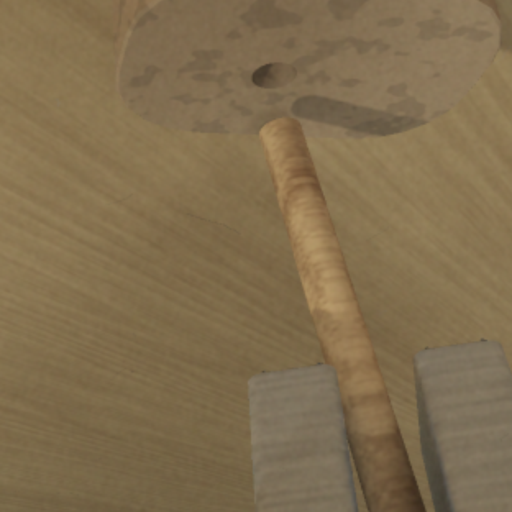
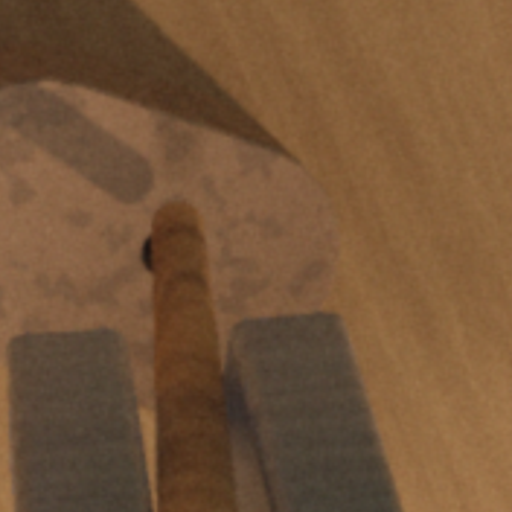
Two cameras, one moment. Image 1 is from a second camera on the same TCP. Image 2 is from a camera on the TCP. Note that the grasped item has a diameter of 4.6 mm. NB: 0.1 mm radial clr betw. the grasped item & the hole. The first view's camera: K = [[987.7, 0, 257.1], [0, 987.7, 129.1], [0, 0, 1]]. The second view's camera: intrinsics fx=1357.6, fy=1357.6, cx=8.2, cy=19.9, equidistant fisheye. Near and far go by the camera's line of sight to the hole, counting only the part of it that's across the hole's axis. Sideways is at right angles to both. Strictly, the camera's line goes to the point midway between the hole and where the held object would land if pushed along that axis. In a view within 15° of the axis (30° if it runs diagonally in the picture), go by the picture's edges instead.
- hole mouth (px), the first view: (274, 75)
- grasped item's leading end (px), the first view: (280, 131)
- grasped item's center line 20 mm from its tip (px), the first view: (331, 298)
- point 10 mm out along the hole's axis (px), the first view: (286, 158)
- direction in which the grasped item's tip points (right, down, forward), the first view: [-0.23, -0.78, 0.58]
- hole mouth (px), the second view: (167, 252)
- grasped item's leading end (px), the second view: (177, 226)
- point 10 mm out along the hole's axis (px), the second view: (184, 287)
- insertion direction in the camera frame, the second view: [-0.04, -0.13, 0.99]
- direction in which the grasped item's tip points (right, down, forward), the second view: [0.09, -0.21, 0.97]
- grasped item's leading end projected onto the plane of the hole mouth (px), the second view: (169, 212)
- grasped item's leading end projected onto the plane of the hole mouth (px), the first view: (274, 95)
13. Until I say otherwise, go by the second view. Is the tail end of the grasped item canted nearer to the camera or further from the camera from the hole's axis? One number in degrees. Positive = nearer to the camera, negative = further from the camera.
-0.8
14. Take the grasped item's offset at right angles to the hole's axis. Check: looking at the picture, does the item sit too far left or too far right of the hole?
Too far right
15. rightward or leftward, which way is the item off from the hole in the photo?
rightward
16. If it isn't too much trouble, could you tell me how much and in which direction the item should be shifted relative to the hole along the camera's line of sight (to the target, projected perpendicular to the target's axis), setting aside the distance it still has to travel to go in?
3.3 mm away from the camera
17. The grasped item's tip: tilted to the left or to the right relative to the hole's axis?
right
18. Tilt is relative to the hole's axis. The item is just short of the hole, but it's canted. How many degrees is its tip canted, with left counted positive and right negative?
-8.6°
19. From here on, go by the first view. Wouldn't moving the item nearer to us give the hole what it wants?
Yes
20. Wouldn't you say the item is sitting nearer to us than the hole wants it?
No
